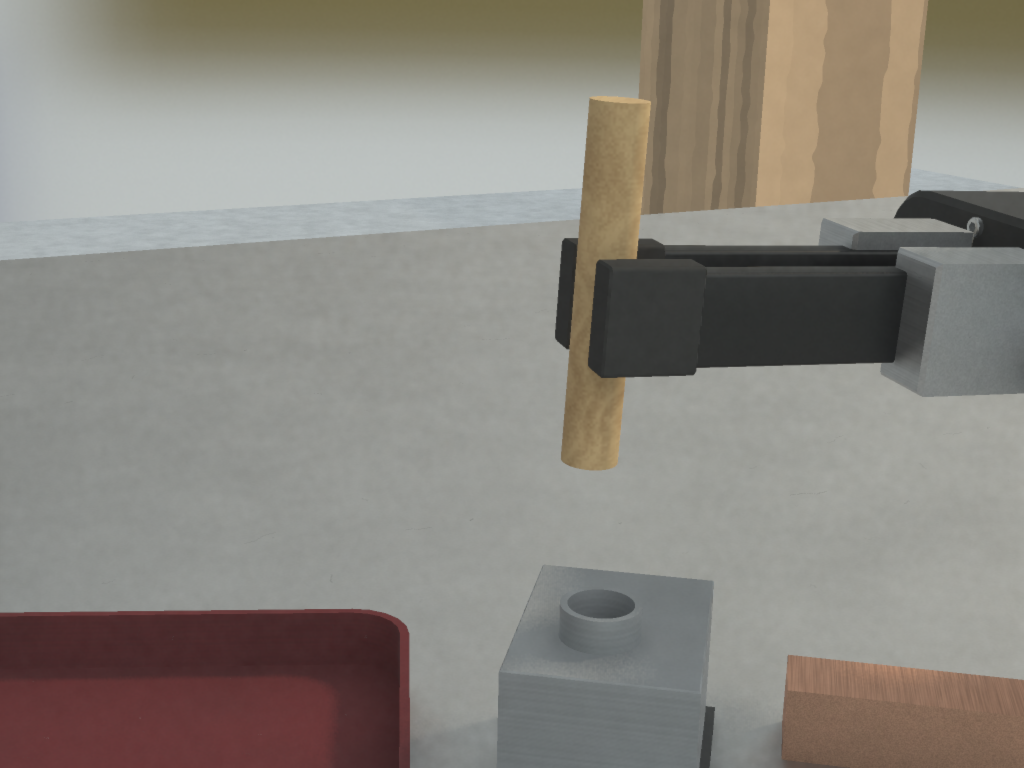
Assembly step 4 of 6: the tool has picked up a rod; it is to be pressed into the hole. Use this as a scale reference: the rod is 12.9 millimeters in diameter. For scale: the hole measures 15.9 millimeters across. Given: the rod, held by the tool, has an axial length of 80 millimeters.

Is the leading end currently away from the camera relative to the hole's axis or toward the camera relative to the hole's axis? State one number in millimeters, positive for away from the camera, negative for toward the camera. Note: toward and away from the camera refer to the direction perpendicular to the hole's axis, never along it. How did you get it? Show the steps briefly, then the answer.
Leading end at (589, 460), hole at (601, 603)
Gap along the axis ≈ 35.7 mm
Pushed straight in, it lands at (583, 605)
Its miss has a component of 2.3 px toward the camera
Scale that way ≈ 1.84 px/mm
Offset = 2.3 / 1.84 = 1.2 mm
Answer: -1.2
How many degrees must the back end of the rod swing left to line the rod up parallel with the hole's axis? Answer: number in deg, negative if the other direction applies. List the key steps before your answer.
Leading end at (589, 460)
50 mm back along its center line: (607, 242)
If it were straight, that would be at (598, 241)
The difference has a component of 10.0 px right
At about 4.65 px/mm, that's 10.0 / 4.65 = 2.2 mm
Its back end leans asin(2.2 / 50) = 3° that way, so its leading end points left
Answer: +3
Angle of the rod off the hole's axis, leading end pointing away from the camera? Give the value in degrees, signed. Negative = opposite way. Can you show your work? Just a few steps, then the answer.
If it were straight, the rod would be seen about 71° from end-on
It's seen about 70° from end-on
Its back end leans 71 - 70 = 1° toward the camera, so its leading end points away from the camera
Answer: +1
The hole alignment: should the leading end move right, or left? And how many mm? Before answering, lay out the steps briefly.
Leading end at (589, 460), hole at (601, 603)
Gap along the axis ≈ 35.7 mm
Pushed straight in, it lands at (583, 605)
Its miss has a component of 17.8 px left
Scale that way ≈ 4.3 px/mm
Offset = 17.8 / 4.3 = 4.1 mm
Answer: Right, 4.1 mm
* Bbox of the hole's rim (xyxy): [567, 589, 635, 618]
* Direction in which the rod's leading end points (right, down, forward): [-0.06, 0.95, 0.29]
